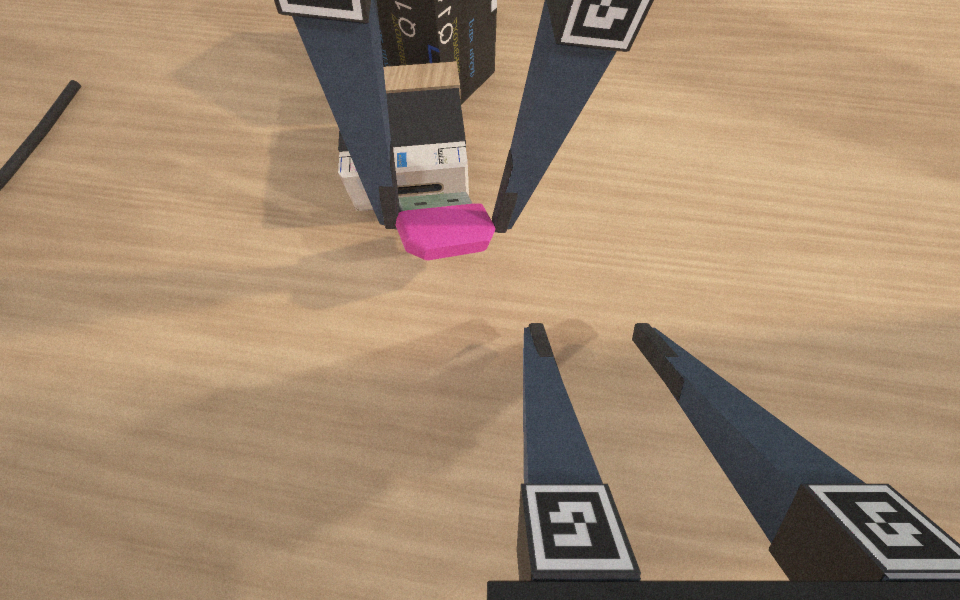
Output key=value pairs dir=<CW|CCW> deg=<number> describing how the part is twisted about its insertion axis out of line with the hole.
dir=CW deg=17

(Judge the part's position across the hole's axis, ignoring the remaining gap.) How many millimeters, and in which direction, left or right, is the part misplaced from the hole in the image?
11.4 mm, right

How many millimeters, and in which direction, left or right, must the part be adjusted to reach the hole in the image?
11.4 mm, left

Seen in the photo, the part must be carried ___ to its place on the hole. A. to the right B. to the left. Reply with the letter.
B

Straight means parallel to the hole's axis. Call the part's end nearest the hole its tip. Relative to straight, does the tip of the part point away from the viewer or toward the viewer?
away

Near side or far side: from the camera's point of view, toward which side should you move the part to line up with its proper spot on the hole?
Far side

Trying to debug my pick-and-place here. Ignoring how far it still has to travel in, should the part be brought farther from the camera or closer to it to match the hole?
Farther

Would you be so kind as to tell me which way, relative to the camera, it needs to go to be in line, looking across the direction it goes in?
Away from the camera

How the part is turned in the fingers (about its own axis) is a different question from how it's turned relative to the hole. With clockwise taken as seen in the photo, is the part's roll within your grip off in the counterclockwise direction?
No

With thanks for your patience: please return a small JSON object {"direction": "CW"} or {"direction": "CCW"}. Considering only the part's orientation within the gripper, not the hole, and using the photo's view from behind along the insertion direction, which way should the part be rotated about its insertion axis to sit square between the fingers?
{"direction": "CCW"}

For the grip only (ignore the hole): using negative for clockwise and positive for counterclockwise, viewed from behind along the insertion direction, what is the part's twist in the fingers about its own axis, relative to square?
-8°

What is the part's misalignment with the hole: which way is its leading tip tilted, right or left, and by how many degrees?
Left, 16 degrees
